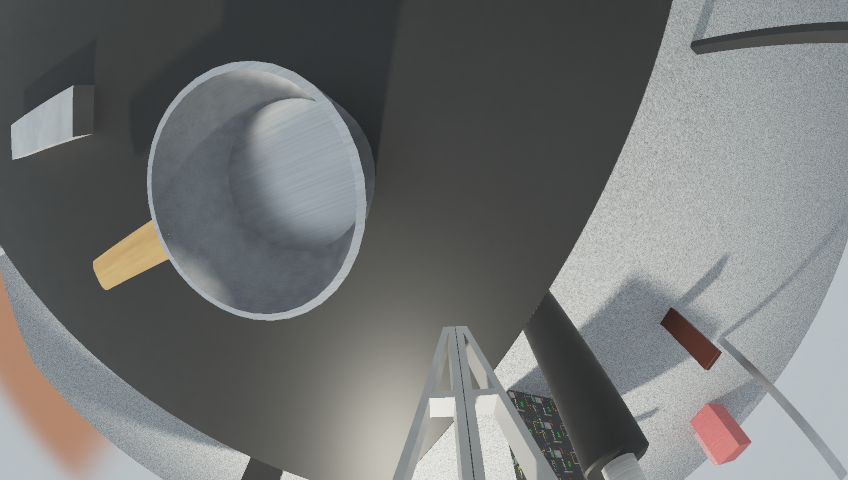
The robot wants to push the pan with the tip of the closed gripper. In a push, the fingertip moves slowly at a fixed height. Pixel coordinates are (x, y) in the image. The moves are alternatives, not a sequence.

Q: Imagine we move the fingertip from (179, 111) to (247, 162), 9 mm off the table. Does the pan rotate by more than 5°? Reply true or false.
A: false

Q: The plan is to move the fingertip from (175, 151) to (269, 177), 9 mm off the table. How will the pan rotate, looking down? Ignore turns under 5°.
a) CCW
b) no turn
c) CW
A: b

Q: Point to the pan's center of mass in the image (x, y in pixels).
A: (264, 188)

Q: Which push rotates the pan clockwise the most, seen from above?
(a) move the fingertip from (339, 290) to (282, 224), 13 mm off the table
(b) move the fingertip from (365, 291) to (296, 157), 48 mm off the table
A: (a)
